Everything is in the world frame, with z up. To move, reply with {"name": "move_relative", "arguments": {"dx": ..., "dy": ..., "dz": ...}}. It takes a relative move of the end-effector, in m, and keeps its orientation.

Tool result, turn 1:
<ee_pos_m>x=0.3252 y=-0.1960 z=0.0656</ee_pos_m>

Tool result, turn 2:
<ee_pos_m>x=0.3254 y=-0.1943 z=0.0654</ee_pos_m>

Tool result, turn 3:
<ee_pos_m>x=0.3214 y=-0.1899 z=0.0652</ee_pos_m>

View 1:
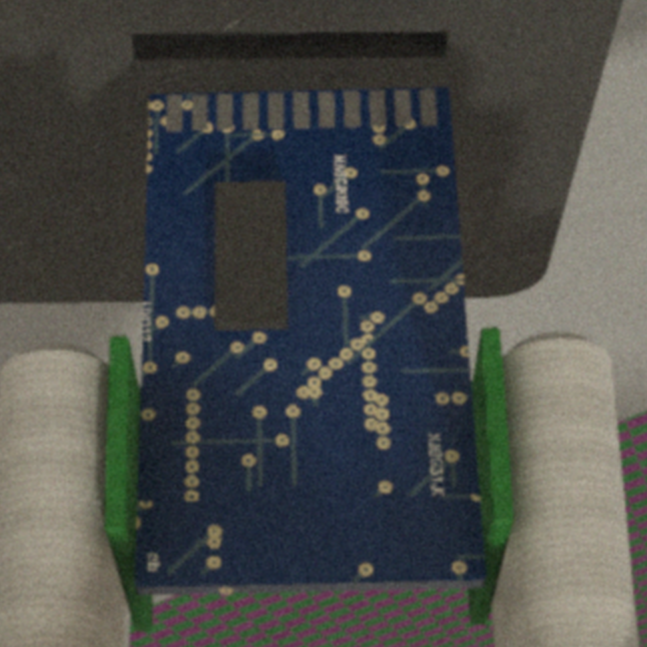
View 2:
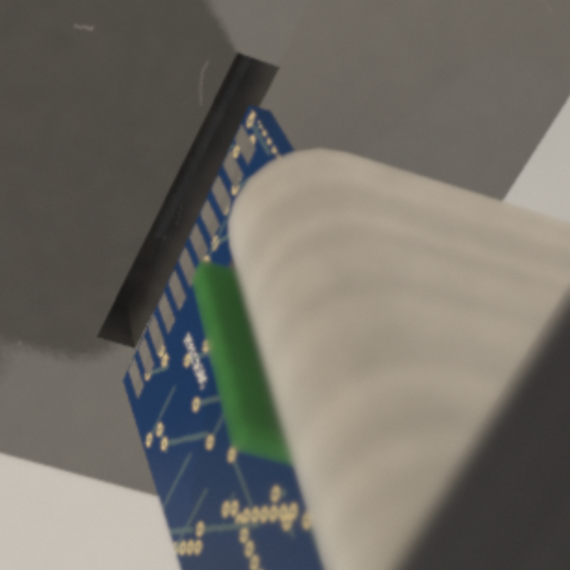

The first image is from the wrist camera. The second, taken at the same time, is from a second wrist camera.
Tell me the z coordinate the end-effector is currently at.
0.0652
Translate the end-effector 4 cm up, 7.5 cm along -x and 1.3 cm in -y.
{"name": "move_relative", "arguments": {"dx": -0.0750, "dy": -0.0130, "dz": 0.0400}}
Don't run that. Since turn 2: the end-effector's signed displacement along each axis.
x=-0.0040 y=0.0044 z=-0.0002
